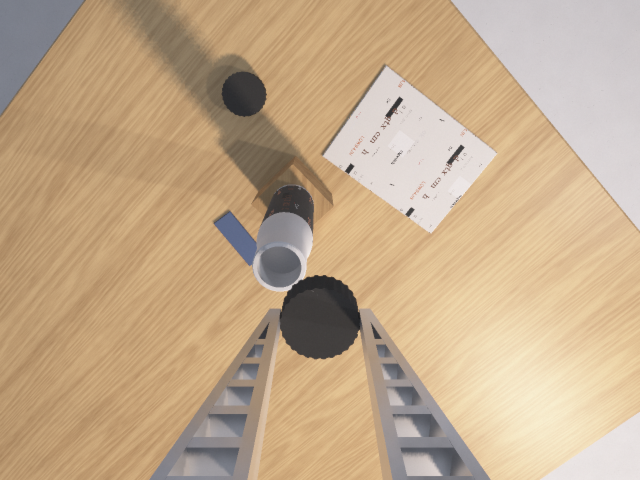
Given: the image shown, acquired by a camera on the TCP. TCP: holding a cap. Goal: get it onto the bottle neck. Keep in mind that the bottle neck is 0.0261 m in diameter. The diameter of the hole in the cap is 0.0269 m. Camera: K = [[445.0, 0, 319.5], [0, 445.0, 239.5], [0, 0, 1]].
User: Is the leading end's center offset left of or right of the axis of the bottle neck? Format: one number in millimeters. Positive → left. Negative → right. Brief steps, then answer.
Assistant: Leading end at [319, 309], bottle neck at [279, 267]
Gap along the axis ≈ 28.8 mm
Pushed straight on, it lands at [319, 281]
Its miss has a component of 41.6 px right
Scale that way ≈ 2.07 px/mm
Offset = 41.6 / 2.07 = 20.1 mm
Final answer: -20.1

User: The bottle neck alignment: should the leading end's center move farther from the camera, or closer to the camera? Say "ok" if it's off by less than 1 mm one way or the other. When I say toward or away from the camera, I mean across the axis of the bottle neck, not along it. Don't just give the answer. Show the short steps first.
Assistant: Leading end at [319, 309], bottle neck at [279, 267]
Gap along the axis ≈ 28.8 mm
Pushed straight on, it lands at [319, 281]
Its miss has a component of 10.7 px farther from the camera
Scale that way ≈ 1.9 px/mm
Offset = 10.7 / 1.9 = 5.6 mm
Final answer: Closer
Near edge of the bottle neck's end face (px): [281, 242]
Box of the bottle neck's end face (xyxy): [253, 242, 305, 290]
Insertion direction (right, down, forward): [-0.01, -0.32, 0.95]
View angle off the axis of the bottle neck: 23°
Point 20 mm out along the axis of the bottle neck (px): [275, 284]
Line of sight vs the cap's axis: 28°
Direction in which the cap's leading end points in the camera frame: [0.00, -0.32, 0.95]
